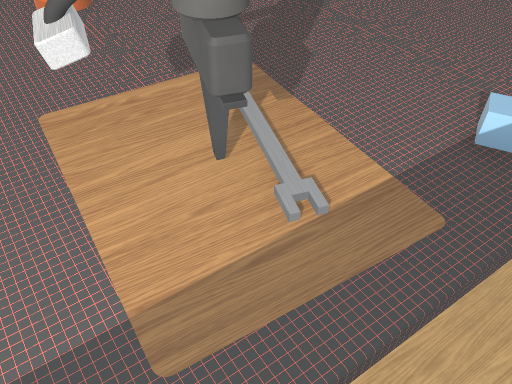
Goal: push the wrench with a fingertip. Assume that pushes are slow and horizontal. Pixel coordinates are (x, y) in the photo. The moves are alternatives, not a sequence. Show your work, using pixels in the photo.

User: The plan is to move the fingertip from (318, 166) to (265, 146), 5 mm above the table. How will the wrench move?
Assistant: Center of mass: (273, 151)
Looking along the push, its line passes 2 mm right of the center of mass.
That leaves almost no lever to turn it.
Answer: It slides along with almost no turn.

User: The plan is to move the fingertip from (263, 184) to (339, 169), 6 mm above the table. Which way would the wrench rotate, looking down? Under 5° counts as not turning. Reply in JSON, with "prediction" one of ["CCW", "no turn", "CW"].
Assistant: Center of mass: (273, 151)
Looking along the push, its line passes 45 mm right of the center of mass.
Pushing on the right turns it counterclockwise.
Answer: {"prediction": "CCW"}

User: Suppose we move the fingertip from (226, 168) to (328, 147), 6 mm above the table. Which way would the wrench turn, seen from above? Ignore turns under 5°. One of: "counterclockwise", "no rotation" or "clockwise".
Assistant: Center of mass: (273, 151)
Looking along the push, its line passes 12 mm right of the center of mass.
Pushing on the right turns it counterclockwise.
Answer: counterclockwise

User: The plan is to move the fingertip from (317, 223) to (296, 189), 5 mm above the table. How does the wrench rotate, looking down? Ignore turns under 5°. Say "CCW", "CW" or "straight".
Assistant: Center of mass: (273, 151)
Looking along the push, its line passes 1 mm left of the center of mass.
That leaves almost no lever to turn it.
Answer: straight

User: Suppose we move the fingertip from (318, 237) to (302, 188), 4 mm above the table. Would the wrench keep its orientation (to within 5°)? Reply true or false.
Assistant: Center of mass: (273, 151)
Looking along the push, its line passes 16 mm right of the center of mass.
The fingertip meets that side 81° from head-on, so it slides along it, and the force ends up near the center of mass.
Answer: true
